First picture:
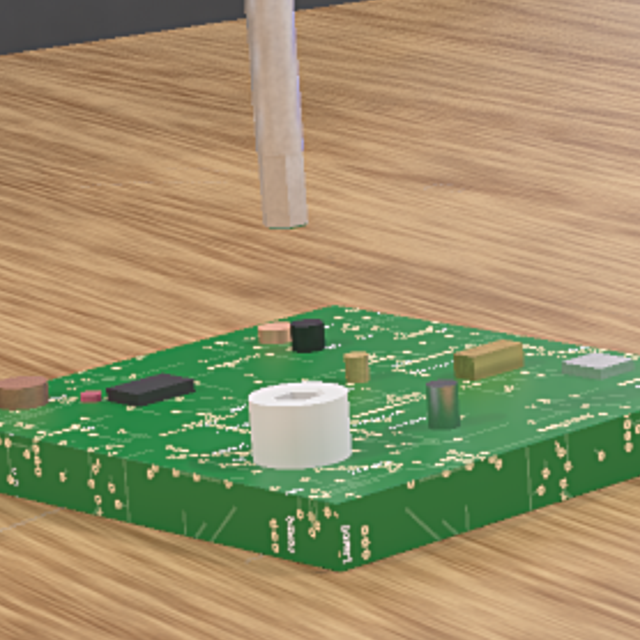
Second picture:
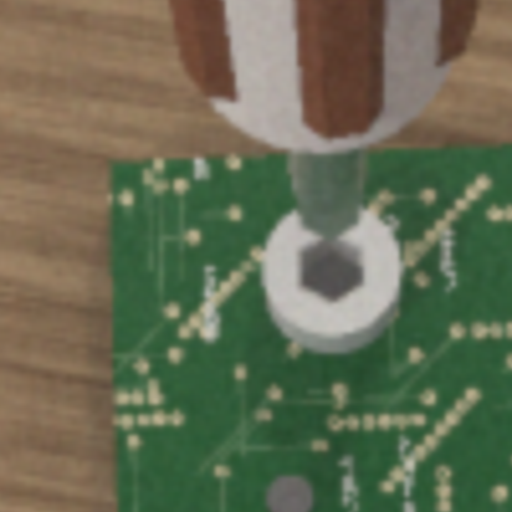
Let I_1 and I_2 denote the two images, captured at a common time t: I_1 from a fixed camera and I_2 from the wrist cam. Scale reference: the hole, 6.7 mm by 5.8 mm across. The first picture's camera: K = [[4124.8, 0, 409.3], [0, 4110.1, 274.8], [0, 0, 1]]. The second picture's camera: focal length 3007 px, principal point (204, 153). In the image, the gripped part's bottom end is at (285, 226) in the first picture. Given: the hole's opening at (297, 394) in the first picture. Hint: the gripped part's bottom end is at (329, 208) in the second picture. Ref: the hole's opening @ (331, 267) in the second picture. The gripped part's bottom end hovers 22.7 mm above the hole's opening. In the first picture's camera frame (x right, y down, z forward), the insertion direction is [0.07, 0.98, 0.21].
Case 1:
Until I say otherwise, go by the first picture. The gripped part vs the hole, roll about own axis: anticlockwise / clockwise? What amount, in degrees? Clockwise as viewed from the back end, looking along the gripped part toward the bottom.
0°
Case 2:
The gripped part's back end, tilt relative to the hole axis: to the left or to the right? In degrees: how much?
0°
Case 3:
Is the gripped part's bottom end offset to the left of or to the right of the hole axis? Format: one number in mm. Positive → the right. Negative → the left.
0.1
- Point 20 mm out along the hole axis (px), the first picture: (286, 246)
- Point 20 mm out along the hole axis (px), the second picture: (329, 215)
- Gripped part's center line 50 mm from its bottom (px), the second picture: (321, 33)
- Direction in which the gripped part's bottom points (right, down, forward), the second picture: [0.05, 0.27, 0.96]
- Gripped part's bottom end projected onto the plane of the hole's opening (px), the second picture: (331, 268)
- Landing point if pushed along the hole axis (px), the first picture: (298, 394)
